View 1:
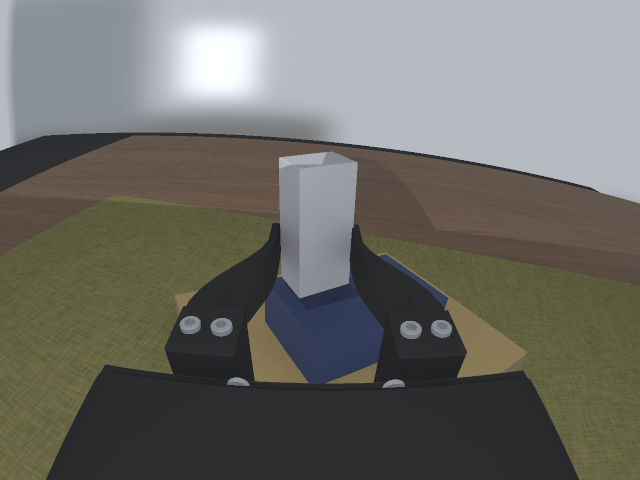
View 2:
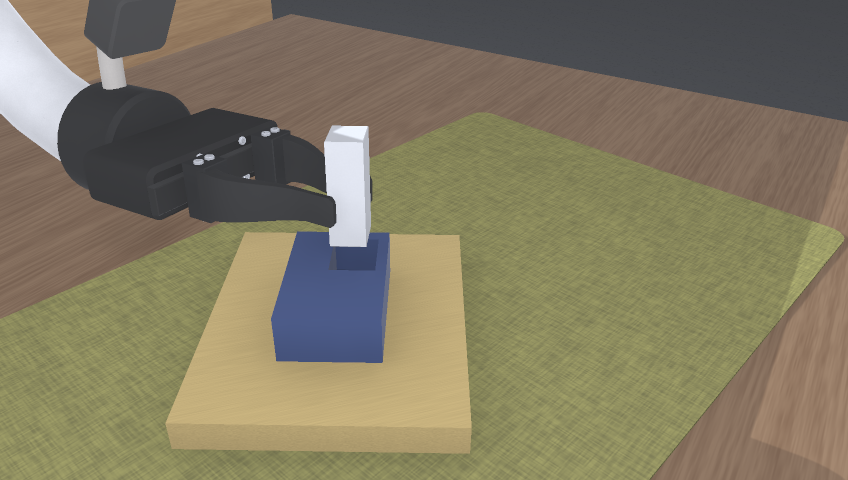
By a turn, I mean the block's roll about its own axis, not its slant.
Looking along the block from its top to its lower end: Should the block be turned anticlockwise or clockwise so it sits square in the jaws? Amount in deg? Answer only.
Clockwise, 28 degrees
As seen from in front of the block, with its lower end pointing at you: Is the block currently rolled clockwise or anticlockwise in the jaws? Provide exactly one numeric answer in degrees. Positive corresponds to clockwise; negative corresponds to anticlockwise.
28
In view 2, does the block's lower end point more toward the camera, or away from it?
Away
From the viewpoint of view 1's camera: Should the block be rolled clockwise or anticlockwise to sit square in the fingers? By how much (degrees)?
Clockwise, 28 degrees
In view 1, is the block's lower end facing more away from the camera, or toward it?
Away
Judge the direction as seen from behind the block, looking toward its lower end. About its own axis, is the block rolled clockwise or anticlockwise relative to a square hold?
Anticlockwise
